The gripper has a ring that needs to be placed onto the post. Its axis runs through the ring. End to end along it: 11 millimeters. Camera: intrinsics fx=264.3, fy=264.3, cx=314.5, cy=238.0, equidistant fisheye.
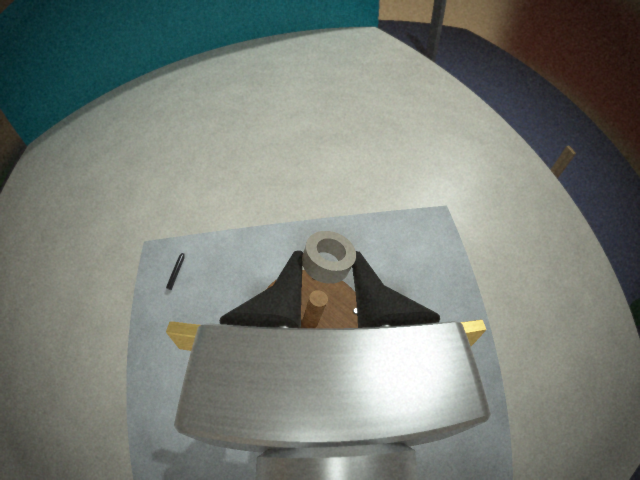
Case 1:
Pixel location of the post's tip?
(318, 298)

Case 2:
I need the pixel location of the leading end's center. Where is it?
(325, 263)

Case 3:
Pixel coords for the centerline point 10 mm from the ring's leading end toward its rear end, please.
(331, 250)

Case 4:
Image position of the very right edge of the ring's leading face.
(348, 271)

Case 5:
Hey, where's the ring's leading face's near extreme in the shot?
(319, 282)

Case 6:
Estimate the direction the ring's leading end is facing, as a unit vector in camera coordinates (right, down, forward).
[-0.22, 0.67, 0.70]

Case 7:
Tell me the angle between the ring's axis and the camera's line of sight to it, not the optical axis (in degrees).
41°

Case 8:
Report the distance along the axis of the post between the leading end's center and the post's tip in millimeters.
38.4 mm

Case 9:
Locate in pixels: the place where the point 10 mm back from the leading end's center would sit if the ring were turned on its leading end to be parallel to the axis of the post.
(330, 250)

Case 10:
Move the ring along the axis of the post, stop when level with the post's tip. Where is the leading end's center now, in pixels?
(313, 301)

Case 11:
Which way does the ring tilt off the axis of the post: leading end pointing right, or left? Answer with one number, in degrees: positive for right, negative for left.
-3

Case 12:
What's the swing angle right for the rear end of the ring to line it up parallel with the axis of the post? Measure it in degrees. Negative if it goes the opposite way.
-3

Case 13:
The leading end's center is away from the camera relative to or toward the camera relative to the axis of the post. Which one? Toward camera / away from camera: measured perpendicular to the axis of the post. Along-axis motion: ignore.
Toward

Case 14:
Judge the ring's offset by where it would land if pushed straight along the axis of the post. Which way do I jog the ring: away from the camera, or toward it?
away
